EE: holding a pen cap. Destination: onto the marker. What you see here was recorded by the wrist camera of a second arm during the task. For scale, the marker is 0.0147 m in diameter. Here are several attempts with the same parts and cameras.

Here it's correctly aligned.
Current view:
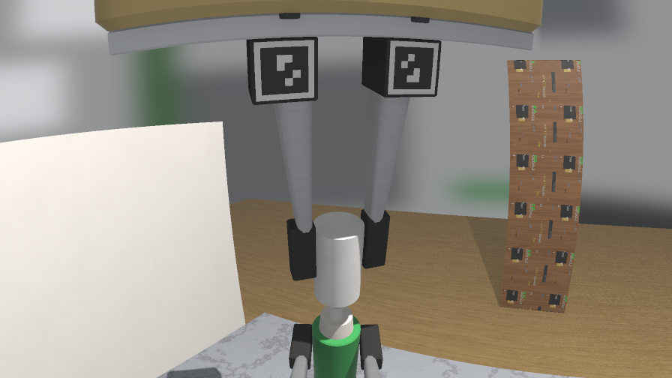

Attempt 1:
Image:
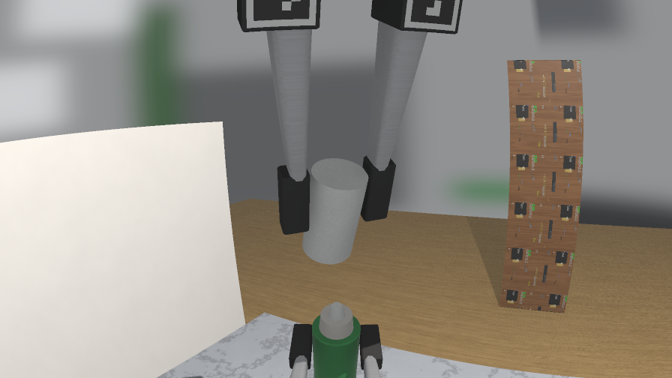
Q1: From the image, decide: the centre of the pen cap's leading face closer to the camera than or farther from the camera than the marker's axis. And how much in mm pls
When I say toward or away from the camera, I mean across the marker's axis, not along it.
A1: Farther, 0.8 mm

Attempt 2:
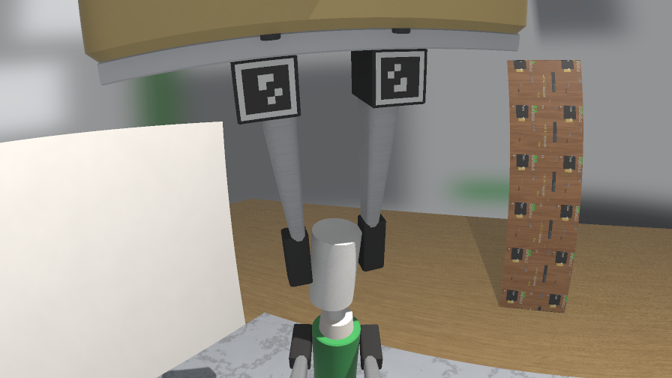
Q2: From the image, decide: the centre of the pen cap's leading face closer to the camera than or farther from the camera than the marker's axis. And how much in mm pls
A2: Farther, 1.7 mm

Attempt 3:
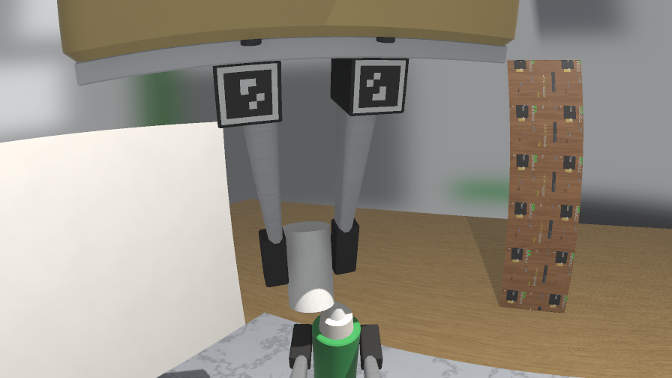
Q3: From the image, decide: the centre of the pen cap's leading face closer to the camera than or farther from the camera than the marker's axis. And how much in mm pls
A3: Closer, 2.1 mm

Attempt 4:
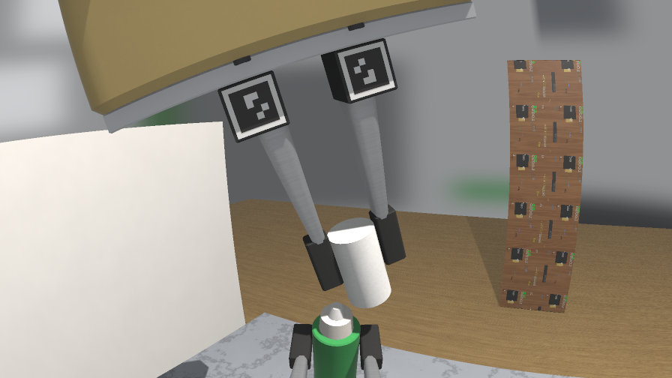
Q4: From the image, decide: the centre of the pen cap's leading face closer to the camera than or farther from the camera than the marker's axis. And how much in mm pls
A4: Farther, 5.3 mm

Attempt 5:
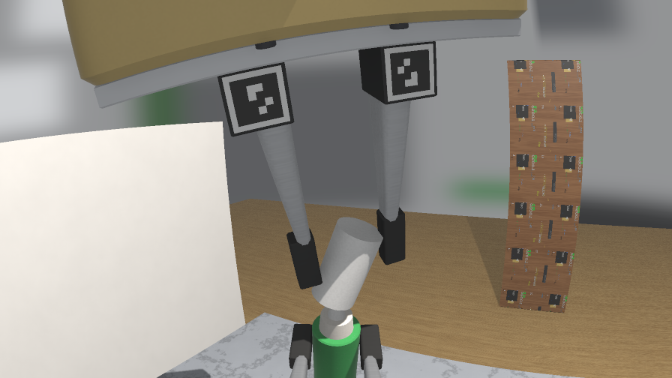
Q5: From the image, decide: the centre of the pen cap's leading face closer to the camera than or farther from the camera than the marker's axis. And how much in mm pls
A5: Farther, 0.5 mm

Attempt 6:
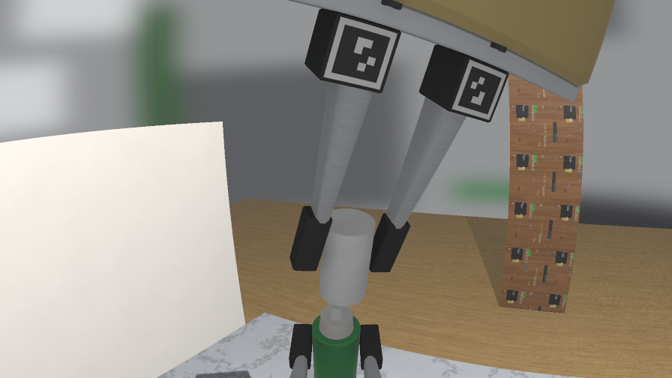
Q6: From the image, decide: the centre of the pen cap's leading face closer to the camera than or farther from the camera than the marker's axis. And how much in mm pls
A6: Closer, 1.8 mm
